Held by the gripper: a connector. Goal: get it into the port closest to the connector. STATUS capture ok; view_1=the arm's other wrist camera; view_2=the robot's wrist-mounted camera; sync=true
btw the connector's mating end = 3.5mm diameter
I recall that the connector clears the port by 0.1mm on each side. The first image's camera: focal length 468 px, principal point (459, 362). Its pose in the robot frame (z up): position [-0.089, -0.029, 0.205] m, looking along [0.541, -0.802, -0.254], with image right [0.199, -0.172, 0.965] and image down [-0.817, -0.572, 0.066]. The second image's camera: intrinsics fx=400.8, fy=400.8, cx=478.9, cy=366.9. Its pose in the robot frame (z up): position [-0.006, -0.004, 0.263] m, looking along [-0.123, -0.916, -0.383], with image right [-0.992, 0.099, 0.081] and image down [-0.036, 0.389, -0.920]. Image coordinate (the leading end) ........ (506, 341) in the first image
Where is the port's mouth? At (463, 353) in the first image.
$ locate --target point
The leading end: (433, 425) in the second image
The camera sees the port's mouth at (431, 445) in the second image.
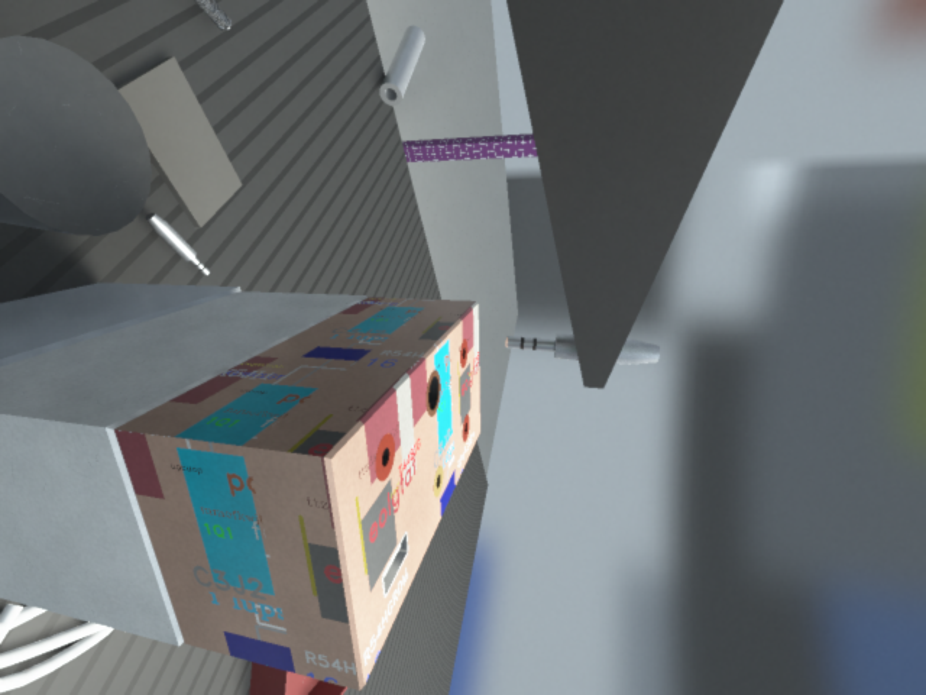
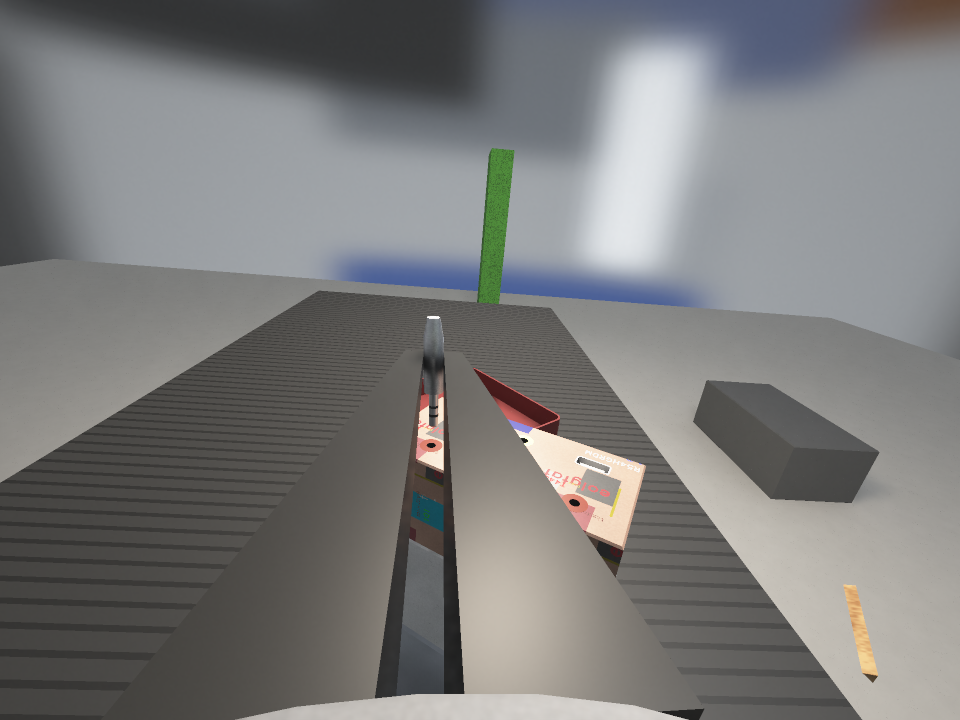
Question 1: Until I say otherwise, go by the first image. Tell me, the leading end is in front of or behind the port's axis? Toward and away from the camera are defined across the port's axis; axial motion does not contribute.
in front
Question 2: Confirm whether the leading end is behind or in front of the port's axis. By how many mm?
in front, 6.5 mm
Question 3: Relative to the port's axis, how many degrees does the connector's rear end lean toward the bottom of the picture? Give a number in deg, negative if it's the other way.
1
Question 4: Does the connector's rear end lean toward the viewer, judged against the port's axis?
no
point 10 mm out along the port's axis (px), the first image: (495, 355)
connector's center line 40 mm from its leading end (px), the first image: (651, 353)
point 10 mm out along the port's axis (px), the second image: (432, 424)
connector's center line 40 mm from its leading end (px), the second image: (433, 321)
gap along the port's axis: 14.0 mm
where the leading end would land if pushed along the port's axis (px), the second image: (432, 456)
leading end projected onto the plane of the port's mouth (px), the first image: (459, 339)
